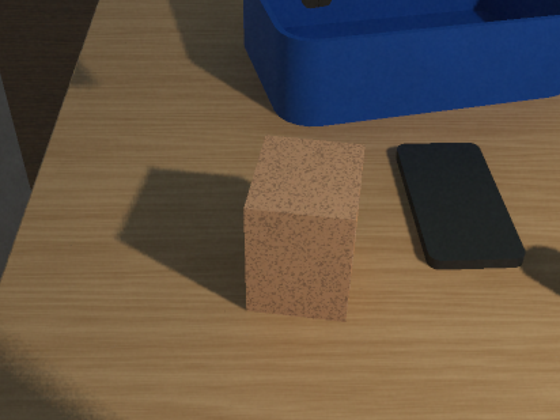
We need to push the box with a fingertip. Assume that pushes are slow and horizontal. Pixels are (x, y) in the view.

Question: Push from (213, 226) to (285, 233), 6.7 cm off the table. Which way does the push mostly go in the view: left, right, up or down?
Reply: right

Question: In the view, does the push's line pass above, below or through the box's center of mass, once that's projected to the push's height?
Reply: Below it

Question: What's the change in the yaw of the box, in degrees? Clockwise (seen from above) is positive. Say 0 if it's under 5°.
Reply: -32
